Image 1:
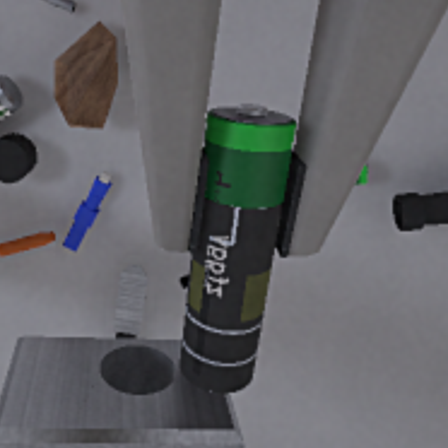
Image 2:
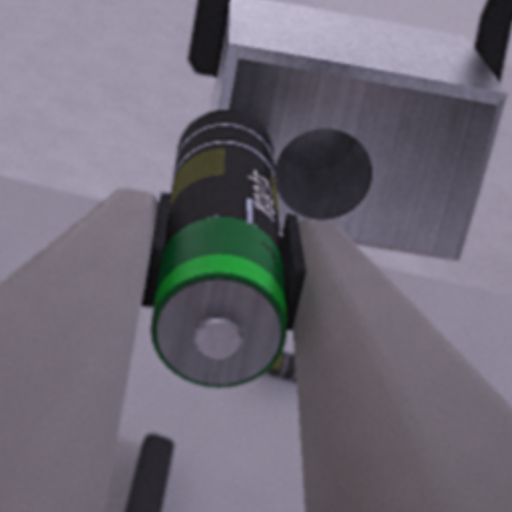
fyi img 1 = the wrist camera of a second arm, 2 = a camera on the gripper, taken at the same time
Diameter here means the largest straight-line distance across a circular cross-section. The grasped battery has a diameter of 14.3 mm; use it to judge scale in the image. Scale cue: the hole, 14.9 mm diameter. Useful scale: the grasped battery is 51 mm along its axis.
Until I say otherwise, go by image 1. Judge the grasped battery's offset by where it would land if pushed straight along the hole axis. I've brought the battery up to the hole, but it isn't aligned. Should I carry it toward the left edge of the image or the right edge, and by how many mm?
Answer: The left edge, 15 mm
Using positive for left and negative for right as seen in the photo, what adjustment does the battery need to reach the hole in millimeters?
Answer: +15 mm
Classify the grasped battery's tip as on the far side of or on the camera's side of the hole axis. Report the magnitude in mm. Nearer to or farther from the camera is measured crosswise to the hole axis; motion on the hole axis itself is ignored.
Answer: 2 mm to the far side
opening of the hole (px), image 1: (137, 368)
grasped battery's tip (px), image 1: (215, 369)
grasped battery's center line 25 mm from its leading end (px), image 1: (232, 254)
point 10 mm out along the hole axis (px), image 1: (141, 324)
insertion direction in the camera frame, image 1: [-0.07, 0.93, 0.35]
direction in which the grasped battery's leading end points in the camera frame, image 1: [-0.07, 0.93, 0.35]
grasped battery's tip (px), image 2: (225, 154)
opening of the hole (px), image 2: (323, 175)
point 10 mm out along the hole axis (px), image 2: (328, 203)
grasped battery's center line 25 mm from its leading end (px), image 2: (222, 228)
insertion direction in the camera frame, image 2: [0.10, -0.36, 0.93]
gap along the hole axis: 1 mm
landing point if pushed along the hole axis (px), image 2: (225, 152)
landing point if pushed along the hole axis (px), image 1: (215, 373)
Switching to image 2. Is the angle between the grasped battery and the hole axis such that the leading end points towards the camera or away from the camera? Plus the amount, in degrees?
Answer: 0°
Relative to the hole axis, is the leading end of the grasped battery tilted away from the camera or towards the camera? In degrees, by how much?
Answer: 0°
